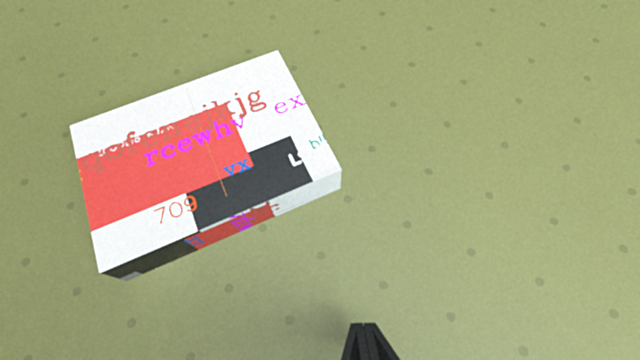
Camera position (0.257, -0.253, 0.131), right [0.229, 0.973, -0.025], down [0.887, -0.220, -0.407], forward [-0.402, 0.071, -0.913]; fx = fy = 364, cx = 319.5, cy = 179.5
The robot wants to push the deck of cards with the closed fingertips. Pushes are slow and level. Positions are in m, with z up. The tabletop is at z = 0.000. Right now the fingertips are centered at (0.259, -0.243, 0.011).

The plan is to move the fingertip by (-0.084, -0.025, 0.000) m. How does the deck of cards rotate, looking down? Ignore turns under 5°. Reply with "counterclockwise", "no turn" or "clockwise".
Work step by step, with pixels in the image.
The push goes from (363, 342) to (242, 129).
In the image, it goes mostly up.
The center of mass is at (207, 157).
The push's line passes right of the center of mass.
Pushing up, right of the center of mass, turns it counterclockwise.
Answer: counterclockwise

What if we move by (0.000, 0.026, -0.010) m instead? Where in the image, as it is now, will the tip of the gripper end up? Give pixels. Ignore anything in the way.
(437, 322)

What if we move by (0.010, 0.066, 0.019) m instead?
(626, 318)
